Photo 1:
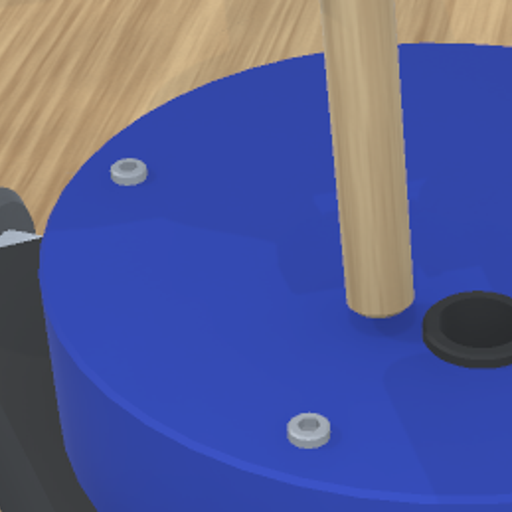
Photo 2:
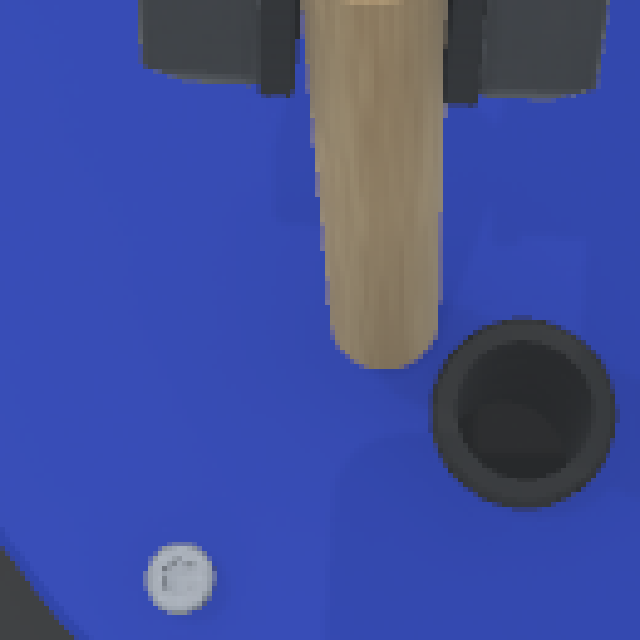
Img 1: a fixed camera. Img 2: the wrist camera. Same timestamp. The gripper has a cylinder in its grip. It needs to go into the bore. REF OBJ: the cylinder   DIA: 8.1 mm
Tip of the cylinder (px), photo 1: [380, 304]
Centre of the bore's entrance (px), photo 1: [480, 322]
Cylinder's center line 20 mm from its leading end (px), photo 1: [368, 152]
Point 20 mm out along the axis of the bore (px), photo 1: [486, 177]
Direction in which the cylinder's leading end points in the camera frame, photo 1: [0.06, 0.82, 0.57]
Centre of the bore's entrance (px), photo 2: [524, 409]
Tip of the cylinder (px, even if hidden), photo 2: [384, 322]
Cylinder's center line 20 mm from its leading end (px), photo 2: [381, 215]
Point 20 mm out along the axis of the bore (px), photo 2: [549, 344]
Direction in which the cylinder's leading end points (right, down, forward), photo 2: [-0.03, 0.52, 0.85]
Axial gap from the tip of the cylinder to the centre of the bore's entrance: 1 mm
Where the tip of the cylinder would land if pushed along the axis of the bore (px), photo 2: [384, 324]
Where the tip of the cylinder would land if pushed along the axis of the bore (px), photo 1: [380, 308]
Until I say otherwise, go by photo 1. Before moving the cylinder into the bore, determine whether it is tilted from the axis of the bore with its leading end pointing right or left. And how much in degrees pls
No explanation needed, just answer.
4 degrees right
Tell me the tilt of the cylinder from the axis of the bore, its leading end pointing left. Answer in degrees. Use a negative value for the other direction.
-4
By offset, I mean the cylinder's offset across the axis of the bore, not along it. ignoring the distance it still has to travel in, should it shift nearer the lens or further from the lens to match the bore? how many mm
nearer the lens, 2 mm
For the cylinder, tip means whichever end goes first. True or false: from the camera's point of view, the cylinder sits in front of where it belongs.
False
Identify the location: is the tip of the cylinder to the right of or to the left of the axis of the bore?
Left
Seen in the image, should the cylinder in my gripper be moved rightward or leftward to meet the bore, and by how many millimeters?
Rightward, 12 mm
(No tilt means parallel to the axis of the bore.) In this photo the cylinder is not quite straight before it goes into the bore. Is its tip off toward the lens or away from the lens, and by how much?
Toward the lens, 5°
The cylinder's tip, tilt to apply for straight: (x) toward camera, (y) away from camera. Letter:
y
